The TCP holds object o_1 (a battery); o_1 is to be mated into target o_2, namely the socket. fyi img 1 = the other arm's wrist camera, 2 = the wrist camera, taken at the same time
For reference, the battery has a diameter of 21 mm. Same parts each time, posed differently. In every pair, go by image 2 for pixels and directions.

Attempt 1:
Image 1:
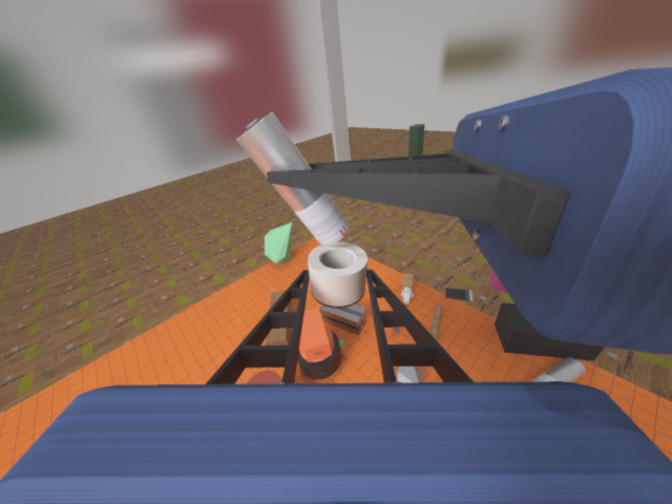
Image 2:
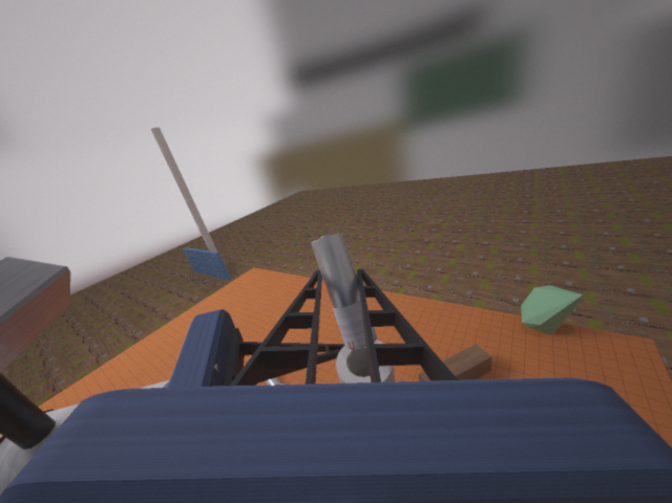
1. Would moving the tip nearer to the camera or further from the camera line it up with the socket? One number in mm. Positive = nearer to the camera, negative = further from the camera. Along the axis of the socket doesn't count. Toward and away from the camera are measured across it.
1.7
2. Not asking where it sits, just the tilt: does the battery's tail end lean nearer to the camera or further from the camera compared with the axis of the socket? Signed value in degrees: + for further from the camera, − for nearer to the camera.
31
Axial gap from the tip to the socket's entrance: 16.2 mm

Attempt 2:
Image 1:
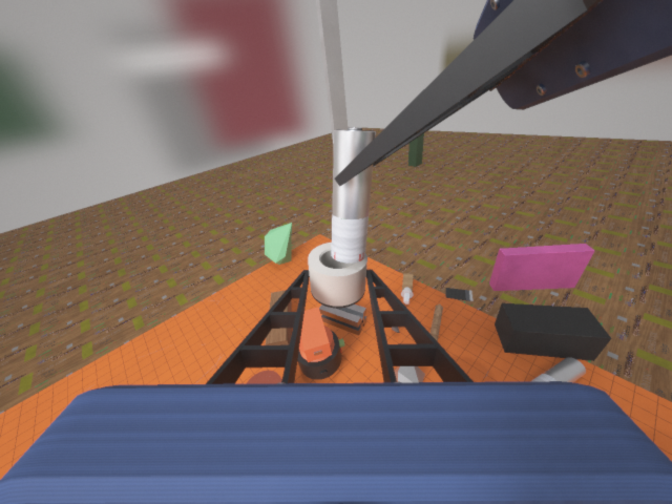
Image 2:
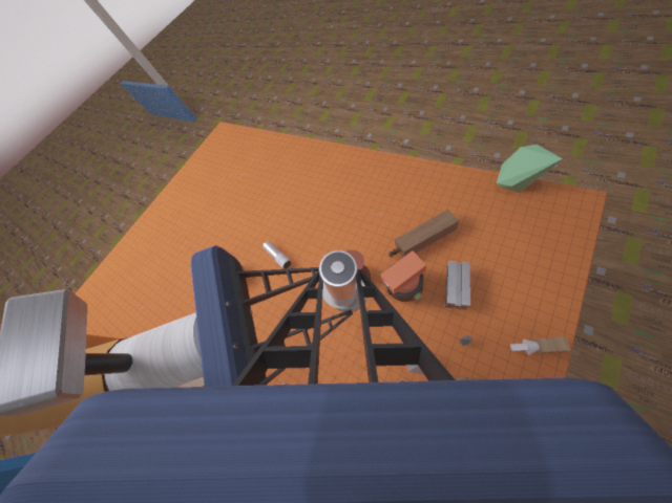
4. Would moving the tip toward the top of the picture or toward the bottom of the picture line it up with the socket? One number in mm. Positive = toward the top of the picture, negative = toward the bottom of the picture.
6.7
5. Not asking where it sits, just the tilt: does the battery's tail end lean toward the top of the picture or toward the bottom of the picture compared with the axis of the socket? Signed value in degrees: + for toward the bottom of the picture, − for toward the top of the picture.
-1
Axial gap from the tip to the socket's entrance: 2.5 mm

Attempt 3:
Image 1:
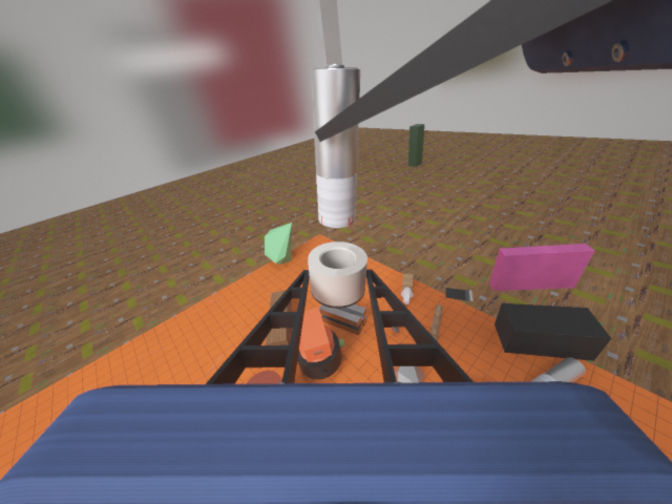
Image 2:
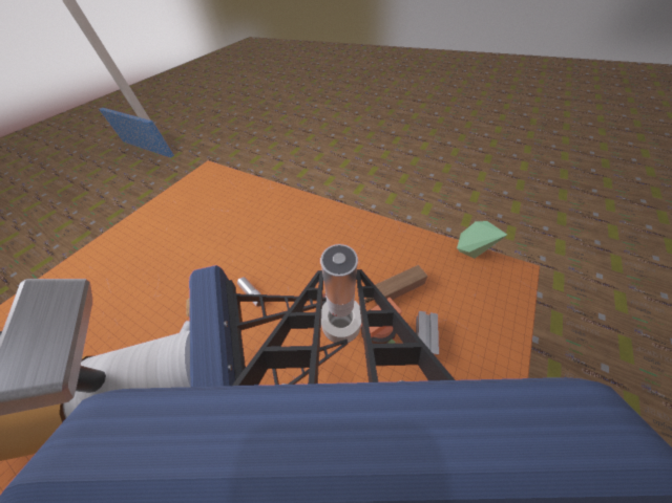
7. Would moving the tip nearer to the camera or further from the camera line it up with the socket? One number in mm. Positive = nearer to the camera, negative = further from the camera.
0.0
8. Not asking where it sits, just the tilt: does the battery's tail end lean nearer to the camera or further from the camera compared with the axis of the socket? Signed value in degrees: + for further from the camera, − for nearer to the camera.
0
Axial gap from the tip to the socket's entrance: 26.6 mm
